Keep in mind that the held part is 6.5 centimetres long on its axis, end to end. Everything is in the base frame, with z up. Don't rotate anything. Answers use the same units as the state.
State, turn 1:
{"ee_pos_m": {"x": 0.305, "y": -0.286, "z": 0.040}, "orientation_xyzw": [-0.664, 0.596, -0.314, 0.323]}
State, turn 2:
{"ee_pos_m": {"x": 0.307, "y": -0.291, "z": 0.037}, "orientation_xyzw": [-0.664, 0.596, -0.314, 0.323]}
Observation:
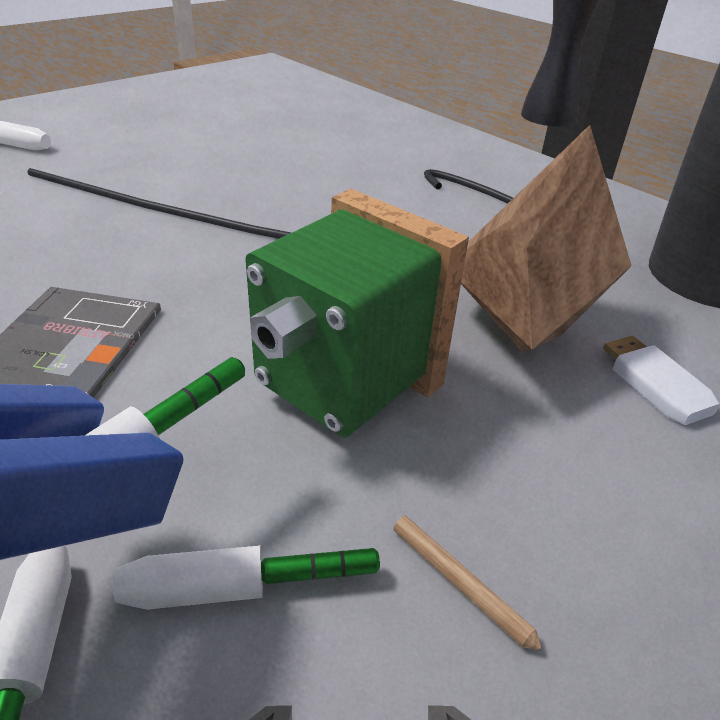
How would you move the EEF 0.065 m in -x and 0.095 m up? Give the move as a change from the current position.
{"x": -0.065, "y": 0.000, "z": 0.095}
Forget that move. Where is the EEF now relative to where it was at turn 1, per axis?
{"x": 0.002, "y": -0.005, "z": -0.003}
